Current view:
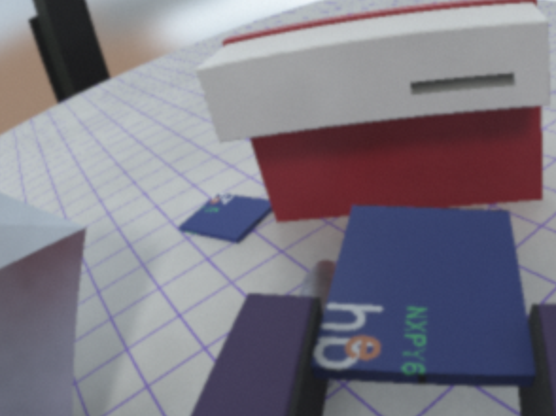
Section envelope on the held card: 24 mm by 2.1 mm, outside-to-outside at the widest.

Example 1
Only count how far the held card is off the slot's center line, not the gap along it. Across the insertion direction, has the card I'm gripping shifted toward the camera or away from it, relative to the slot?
It has shifted away from the camera.
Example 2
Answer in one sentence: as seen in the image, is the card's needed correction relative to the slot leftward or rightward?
Its needed correction is rightward.
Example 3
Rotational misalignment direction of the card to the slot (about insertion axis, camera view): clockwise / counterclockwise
clockwise
